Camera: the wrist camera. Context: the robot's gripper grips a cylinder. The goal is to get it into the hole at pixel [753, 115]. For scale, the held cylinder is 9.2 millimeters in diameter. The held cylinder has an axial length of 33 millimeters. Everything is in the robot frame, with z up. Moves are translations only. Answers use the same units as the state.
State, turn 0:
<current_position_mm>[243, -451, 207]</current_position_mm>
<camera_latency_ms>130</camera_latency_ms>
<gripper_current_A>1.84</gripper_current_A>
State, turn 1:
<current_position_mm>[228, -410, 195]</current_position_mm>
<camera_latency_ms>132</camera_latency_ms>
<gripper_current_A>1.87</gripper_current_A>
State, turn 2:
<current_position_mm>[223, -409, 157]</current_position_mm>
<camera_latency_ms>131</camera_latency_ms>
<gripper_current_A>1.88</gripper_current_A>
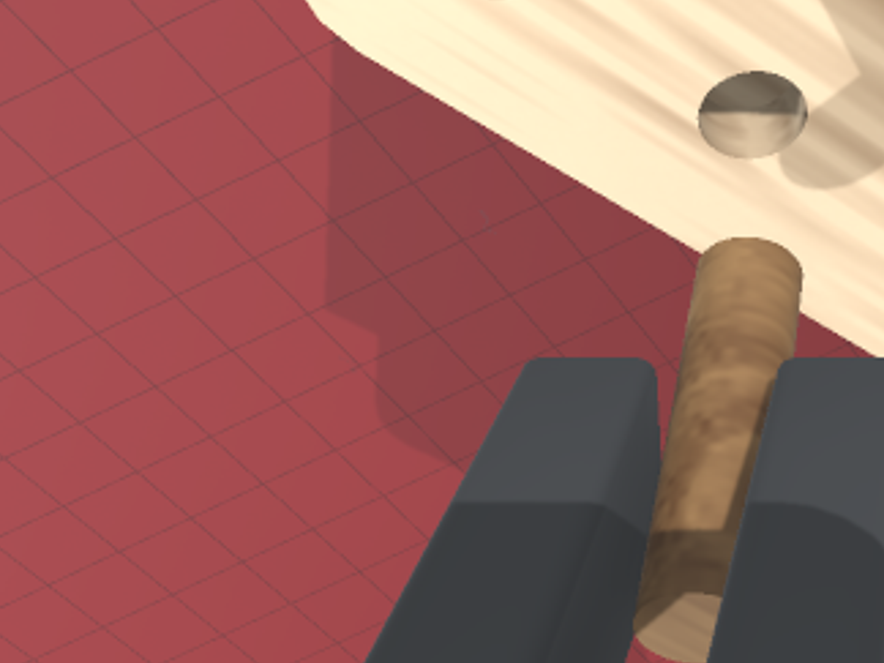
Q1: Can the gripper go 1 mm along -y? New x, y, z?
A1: [223, -410, 157]
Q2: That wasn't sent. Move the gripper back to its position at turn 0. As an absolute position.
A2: [243, -451, 207]
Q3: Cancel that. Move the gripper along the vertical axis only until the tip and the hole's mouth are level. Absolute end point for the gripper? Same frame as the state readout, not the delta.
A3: [223, -409, 149]
